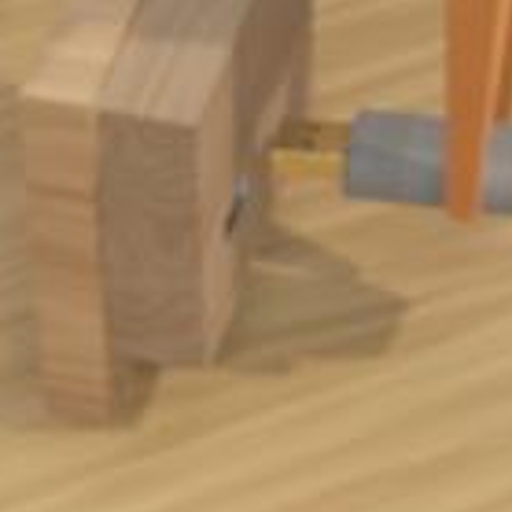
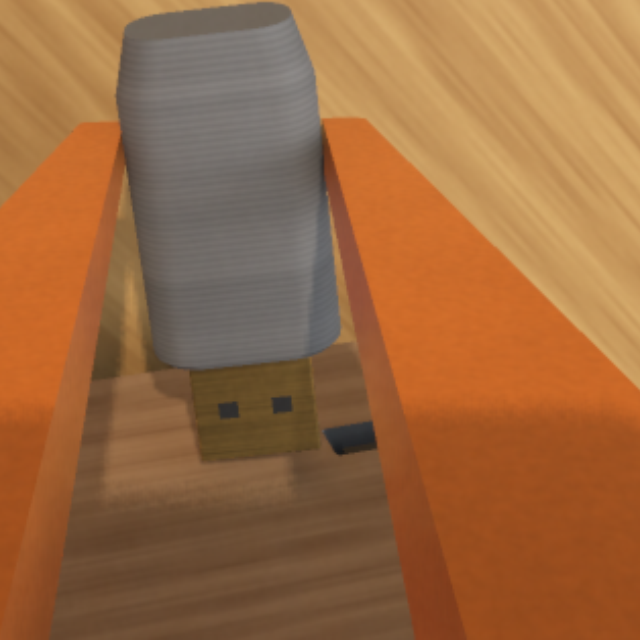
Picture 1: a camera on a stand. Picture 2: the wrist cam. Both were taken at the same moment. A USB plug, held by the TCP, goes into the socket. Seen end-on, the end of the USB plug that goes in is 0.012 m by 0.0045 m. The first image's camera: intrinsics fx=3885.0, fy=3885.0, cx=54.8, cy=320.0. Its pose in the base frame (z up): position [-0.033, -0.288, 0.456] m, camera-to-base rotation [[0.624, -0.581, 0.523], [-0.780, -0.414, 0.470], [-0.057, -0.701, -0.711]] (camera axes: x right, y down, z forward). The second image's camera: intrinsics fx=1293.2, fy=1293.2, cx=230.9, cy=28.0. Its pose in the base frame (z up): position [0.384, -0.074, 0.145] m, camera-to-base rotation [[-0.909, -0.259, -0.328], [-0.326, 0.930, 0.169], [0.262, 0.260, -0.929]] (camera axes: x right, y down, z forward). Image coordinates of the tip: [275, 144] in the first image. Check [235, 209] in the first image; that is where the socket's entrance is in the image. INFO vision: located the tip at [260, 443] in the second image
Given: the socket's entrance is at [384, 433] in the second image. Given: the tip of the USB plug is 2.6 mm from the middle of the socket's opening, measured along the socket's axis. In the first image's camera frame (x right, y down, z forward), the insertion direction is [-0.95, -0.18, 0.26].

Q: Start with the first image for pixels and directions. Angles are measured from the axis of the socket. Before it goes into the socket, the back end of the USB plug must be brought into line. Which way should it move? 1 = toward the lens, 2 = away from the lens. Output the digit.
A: 1
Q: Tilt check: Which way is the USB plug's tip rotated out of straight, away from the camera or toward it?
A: The tip is rotated 4° toward the camera.
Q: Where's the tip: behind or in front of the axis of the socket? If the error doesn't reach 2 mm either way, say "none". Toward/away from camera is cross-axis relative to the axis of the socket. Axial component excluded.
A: behind
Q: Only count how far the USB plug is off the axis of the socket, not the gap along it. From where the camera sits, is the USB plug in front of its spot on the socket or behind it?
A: behind
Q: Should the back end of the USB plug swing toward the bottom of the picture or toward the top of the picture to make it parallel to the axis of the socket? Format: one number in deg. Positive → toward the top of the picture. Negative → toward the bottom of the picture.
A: -4
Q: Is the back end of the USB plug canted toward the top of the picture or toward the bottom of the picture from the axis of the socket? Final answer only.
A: up
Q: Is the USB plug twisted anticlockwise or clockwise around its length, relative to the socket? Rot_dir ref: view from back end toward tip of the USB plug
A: clockwise
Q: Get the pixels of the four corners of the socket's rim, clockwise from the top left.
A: [246, 172], [246, 194], [224, 248], [223, 225]
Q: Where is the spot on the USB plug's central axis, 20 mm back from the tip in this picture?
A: [400, 157]
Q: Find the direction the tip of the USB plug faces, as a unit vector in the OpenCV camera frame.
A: [-0.98, -0.11, 0.19]
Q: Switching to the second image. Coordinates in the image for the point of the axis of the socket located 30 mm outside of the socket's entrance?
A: [390, 168]
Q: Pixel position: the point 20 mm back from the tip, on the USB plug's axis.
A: [238, 266]
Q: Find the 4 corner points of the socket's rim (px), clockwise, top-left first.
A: [320, 429], [429, 411], [448, 436], [336, 456]
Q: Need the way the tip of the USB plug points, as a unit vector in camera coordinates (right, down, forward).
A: [0.11, 0.95, 0.30]
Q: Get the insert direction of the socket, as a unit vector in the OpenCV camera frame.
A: [0.01, 0.96, 0.27]
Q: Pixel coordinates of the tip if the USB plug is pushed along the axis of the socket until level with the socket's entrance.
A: [260, 465]
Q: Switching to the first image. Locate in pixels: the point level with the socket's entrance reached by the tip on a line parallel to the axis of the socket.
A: [260, 142]
